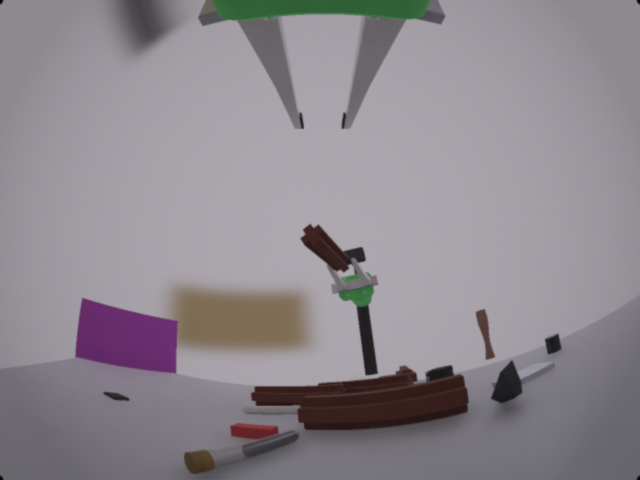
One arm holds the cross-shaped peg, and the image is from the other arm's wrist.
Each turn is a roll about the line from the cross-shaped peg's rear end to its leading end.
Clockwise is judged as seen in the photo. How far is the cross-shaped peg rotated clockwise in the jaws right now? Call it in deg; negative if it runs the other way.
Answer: -24

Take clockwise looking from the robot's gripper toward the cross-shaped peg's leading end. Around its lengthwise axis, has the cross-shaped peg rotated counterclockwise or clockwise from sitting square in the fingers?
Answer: Clockwise

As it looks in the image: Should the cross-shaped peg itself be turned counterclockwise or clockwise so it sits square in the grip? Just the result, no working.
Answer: Clockwise

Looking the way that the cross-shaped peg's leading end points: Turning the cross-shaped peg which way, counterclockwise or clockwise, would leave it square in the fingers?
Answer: Counterclockwise
